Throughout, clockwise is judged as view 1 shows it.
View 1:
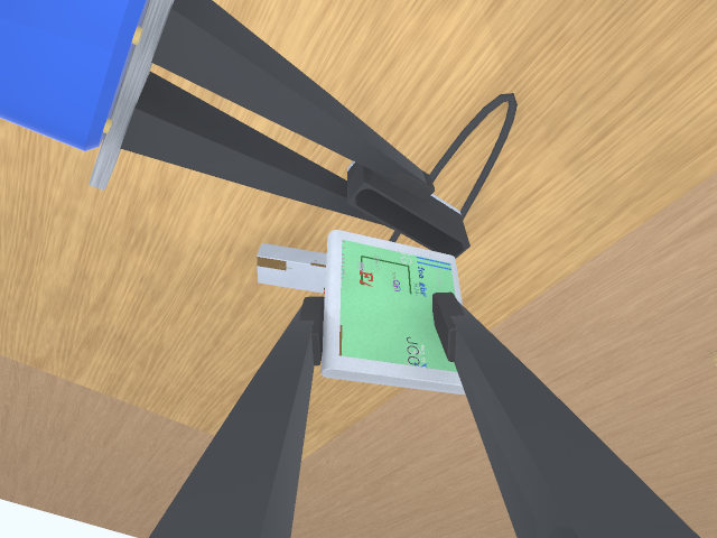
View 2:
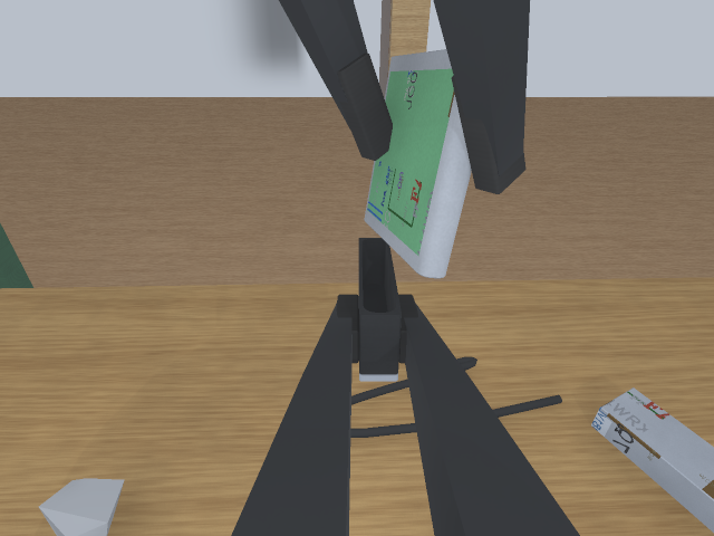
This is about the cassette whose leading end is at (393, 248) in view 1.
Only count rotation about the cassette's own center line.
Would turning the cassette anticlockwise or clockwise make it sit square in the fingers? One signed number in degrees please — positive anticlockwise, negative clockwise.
21
